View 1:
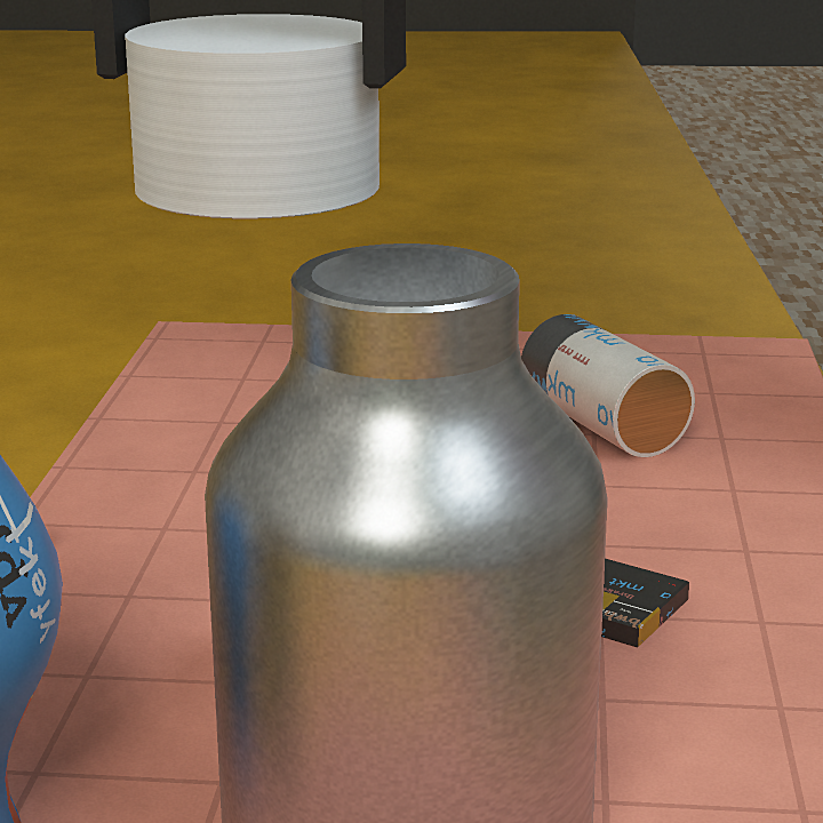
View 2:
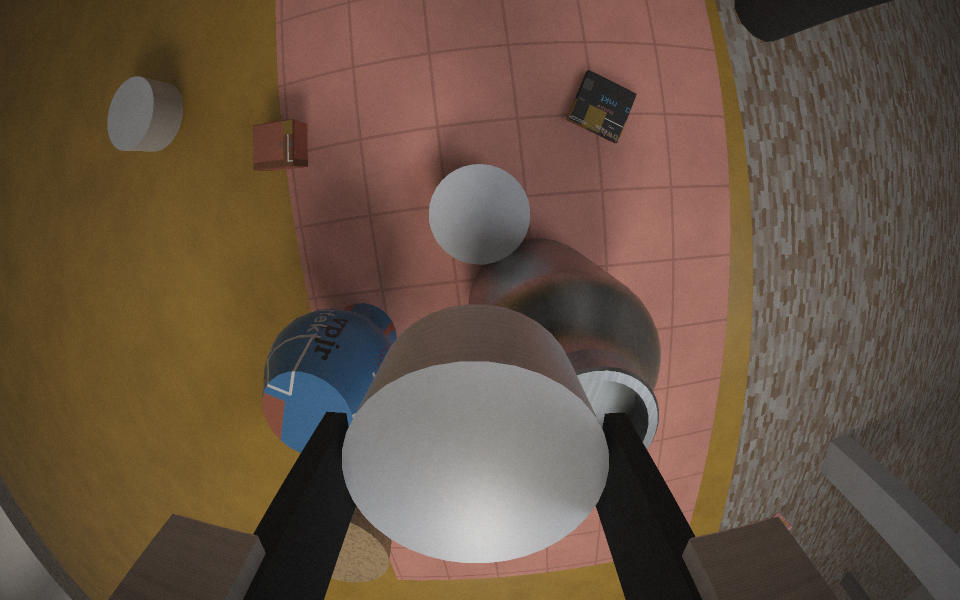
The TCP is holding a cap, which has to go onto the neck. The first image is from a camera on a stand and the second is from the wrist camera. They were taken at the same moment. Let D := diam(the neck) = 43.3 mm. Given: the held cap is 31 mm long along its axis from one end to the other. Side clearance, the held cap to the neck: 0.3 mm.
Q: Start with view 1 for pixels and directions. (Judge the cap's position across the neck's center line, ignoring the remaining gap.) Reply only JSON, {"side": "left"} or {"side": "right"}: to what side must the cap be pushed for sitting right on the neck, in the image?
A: {"side": "right"}
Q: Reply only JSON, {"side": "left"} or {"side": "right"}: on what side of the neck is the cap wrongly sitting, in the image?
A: {"side": "left"}
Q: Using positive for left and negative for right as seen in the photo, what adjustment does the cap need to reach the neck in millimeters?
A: -28 mm
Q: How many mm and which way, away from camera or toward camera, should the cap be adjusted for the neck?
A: 27 mm toward the camera.
